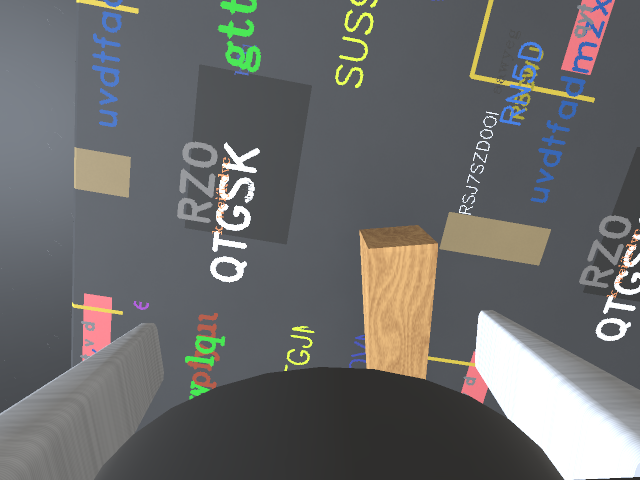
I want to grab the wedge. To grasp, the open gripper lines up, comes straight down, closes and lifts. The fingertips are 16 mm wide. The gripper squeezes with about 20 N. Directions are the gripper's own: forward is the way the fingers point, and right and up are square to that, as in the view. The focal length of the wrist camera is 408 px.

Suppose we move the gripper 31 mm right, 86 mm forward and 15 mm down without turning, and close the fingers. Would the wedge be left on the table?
No.

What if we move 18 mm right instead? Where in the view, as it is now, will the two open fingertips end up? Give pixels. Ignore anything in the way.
[232, 347] and [547, 335]

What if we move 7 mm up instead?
[157, 327] and [478, 315]

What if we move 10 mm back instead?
[145, 373] and [493, 360]
